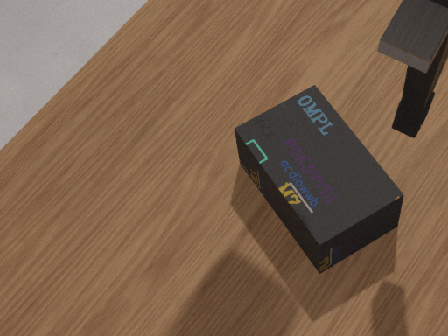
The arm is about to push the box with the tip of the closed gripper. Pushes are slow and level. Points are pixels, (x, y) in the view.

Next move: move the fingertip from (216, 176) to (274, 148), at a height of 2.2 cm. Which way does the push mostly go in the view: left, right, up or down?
right

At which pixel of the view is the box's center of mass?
(317, 178)

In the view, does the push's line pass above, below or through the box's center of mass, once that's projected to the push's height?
Above it

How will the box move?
It slides, and turns clockwise by about 20° (seen from above).
